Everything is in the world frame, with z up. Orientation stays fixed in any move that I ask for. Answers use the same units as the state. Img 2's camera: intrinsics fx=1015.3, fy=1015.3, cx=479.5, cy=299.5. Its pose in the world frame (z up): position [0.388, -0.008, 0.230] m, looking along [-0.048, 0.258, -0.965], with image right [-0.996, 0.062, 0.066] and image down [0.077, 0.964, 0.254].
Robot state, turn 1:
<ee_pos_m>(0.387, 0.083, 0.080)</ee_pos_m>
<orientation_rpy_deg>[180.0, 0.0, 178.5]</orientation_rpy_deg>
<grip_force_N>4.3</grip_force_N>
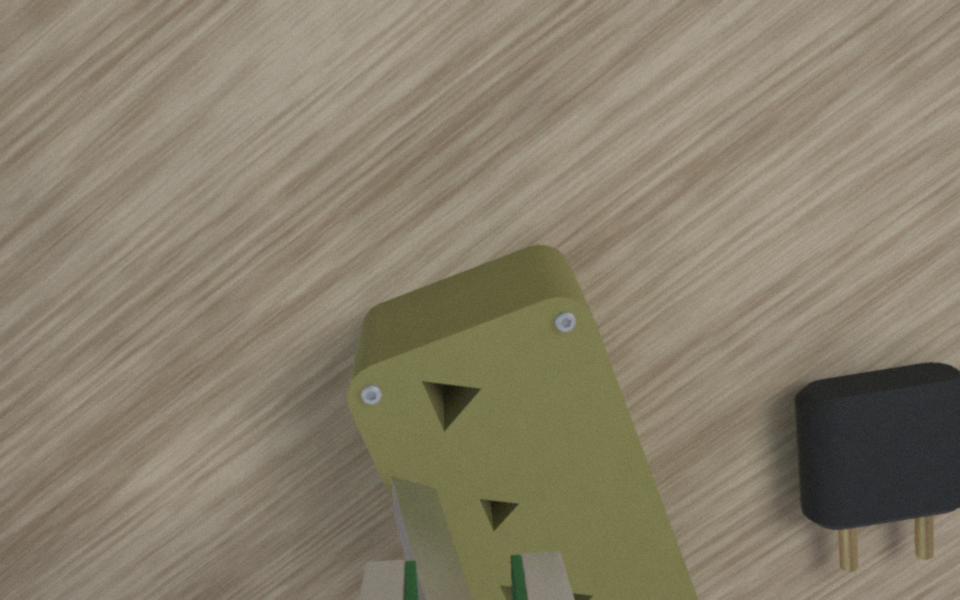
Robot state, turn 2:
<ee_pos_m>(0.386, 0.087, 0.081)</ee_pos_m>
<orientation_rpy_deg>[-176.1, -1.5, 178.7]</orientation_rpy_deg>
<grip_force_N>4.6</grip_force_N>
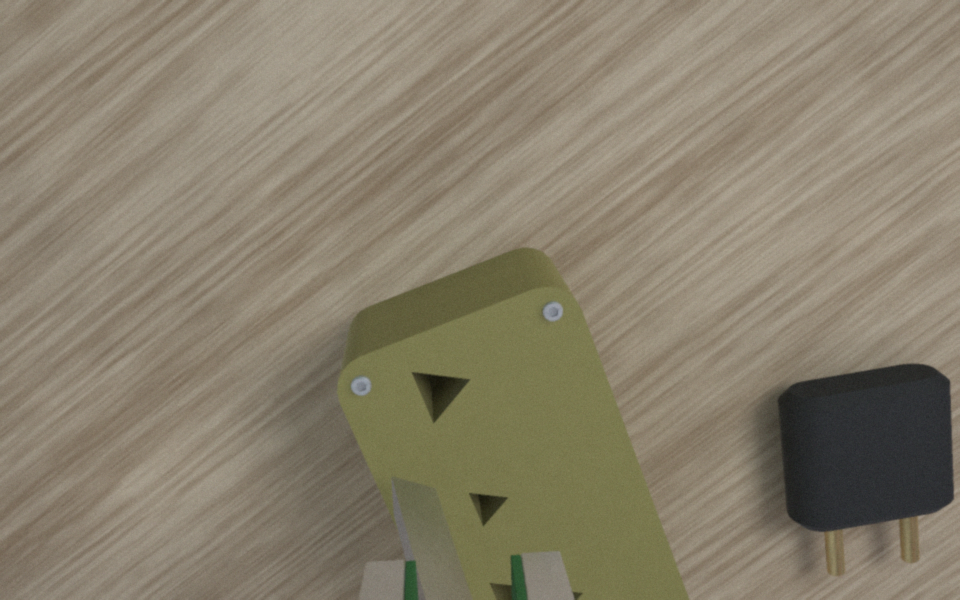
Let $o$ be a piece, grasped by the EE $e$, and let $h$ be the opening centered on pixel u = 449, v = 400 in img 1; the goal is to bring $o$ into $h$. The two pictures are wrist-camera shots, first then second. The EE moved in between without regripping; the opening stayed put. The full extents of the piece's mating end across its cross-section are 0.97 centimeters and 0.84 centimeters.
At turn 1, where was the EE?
(0.387, 0.083, 0.080)

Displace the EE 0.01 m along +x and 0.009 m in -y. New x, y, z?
(0.396, 0.078, 0.081)
